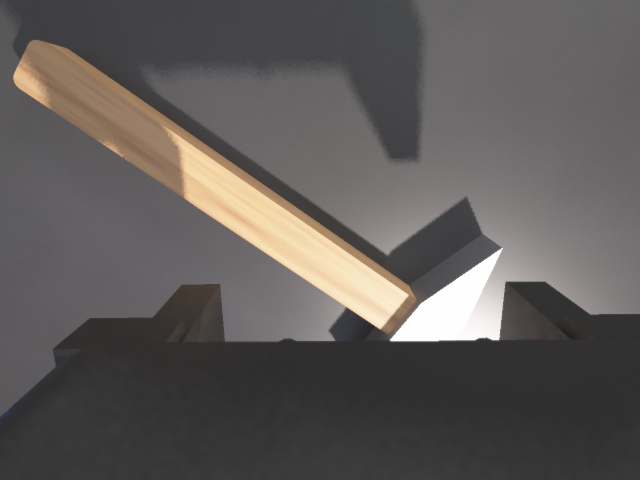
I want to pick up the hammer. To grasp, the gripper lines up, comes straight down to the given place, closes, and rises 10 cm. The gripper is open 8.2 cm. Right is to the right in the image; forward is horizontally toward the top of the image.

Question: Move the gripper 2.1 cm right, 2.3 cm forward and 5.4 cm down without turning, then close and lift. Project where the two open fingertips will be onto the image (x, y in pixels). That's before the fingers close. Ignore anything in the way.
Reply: [303, 202] and [507, 199]

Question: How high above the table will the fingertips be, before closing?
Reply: 0.5 cm

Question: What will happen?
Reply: A finger hits the hammer on the way in.
